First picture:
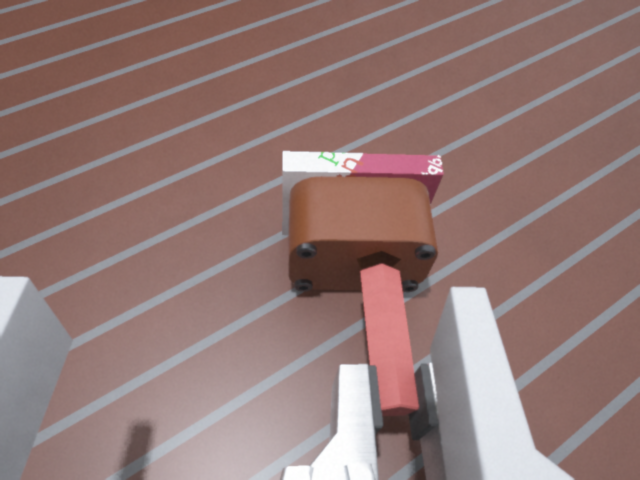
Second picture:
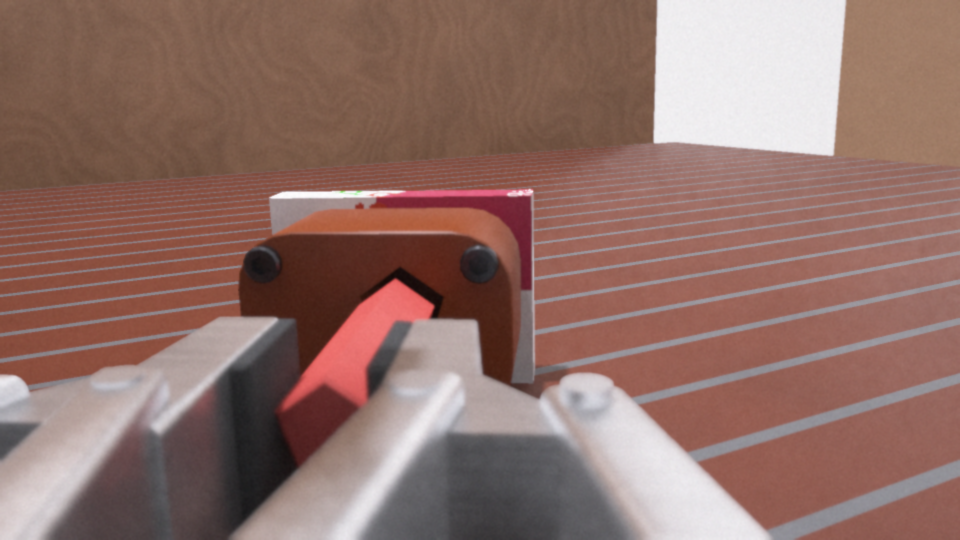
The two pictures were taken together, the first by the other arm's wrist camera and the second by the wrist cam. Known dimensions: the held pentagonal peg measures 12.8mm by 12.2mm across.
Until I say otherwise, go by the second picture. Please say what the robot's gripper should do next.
It's lined up and straight, so push it straight in.
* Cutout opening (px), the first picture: [377, 262]
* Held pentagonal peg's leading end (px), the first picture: [378, 272]
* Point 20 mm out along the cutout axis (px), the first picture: [383, 318]
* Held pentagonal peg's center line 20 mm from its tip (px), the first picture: [385, 329]
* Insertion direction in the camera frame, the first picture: [-0.03, -0.85, 0.52]
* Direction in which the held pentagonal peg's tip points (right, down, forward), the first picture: [-0.05, -0.85, 0.52]
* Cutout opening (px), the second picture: [402, 310]
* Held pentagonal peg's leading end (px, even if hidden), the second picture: [397, 316]
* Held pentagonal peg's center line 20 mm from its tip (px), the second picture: [372, 356]
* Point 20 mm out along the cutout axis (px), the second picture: [375, 347]
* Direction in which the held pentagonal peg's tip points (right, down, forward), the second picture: [0.08, -0.24, 0.97]
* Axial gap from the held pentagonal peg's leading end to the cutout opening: 3.8 mm
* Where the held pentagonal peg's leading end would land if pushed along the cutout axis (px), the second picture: [402, 310]
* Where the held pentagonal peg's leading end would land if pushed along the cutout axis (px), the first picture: [377, 262]
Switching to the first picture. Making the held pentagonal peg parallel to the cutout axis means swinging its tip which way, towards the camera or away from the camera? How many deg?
0°
